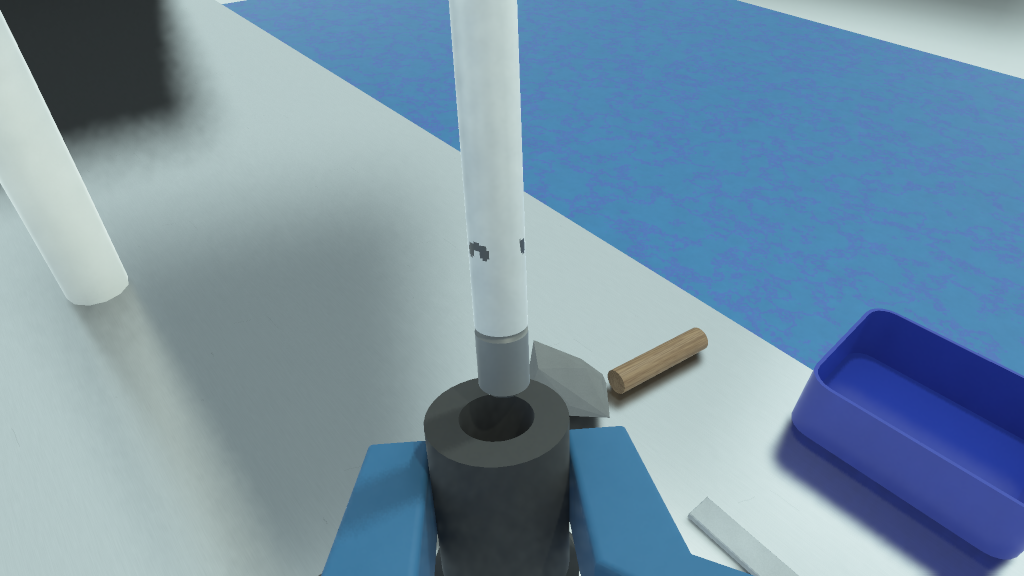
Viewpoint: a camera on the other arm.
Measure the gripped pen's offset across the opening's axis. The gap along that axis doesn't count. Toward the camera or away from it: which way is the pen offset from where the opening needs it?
Away

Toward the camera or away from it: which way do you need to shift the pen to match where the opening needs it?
Toward

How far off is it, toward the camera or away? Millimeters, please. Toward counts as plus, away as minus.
-2.0 mm

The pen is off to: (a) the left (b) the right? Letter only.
b

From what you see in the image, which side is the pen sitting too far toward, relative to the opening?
The right

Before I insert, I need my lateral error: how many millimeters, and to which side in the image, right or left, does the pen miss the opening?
1.4 mm, right
